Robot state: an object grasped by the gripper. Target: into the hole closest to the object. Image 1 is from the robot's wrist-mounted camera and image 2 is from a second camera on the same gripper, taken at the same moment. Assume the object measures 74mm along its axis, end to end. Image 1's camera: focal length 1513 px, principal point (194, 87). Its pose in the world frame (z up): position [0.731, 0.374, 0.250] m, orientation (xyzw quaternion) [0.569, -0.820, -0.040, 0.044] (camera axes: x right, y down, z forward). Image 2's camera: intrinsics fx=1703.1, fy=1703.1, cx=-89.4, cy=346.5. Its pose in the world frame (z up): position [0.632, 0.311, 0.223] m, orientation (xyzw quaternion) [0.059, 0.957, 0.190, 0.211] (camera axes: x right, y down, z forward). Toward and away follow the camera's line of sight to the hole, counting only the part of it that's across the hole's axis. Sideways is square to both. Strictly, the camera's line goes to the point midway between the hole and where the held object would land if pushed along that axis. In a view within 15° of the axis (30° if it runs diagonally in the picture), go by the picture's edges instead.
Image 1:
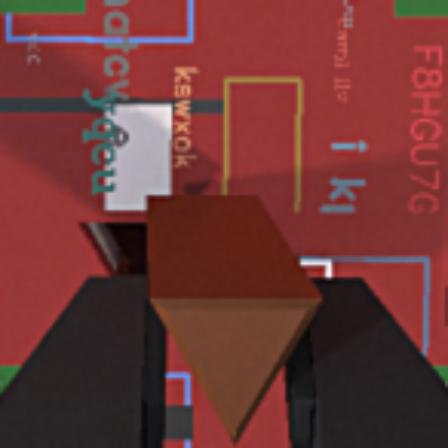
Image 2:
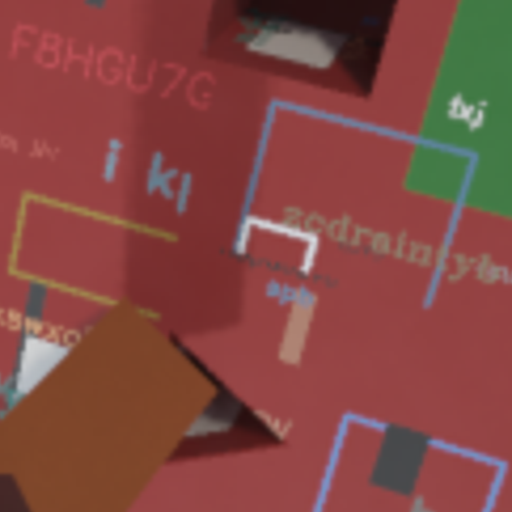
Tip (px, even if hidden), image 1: (200, 225)
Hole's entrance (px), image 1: (146, 261)
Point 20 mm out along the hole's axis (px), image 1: (145, 297)
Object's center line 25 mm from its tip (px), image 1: (209, 256)
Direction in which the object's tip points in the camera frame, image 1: [-0.04, -0.05, 1.00]
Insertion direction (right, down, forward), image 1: [-0.03, -0.12, 0.99]
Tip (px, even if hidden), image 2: (148, 363)
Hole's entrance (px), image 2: (196, 415)
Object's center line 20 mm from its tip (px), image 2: (86, 434)
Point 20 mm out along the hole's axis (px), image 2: (151, 494)
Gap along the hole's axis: 5.1 mm
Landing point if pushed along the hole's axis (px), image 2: (159, 345)
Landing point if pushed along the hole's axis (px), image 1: (199, 217)
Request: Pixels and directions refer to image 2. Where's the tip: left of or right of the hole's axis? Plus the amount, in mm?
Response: 7.8 mm left
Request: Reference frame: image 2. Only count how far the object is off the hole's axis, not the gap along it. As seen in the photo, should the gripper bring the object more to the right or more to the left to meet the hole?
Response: It should bring it more to the right.
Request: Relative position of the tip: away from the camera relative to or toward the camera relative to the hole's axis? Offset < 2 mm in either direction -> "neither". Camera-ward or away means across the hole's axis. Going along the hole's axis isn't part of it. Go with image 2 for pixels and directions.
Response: Toward
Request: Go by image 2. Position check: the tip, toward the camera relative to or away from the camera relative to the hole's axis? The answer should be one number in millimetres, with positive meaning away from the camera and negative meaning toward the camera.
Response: -5.4
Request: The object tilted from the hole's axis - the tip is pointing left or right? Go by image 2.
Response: Right
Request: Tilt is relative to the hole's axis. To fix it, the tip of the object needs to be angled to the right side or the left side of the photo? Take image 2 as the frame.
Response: It needs to be angled to the left side.
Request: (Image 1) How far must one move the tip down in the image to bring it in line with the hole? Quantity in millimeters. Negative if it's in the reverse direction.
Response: +6.0
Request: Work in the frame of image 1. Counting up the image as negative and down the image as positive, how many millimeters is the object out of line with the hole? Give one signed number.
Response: -6.0 mm
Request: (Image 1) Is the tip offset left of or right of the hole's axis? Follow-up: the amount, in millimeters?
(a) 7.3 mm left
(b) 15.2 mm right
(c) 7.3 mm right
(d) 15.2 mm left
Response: c
